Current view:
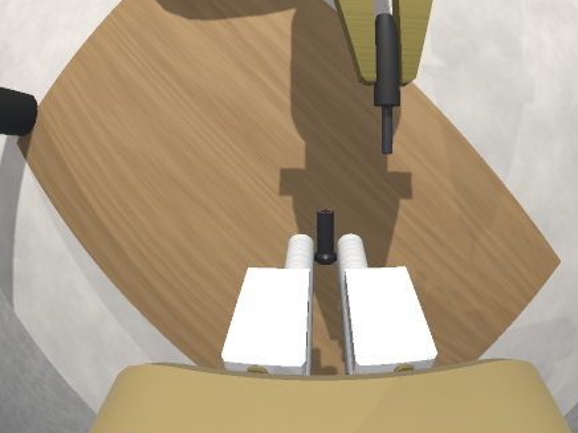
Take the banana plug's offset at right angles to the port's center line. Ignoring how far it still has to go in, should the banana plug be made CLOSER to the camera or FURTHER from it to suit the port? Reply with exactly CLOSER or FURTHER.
FURTHER
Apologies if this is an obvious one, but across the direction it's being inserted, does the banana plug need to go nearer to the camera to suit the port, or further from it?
further
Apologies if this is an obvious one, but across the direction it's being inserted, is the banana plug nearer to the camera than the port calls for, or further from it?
nearer
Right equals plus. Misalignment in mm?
24.5 mm
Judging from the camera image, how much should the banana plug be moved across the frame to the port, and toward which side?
24.5 mm toward the left
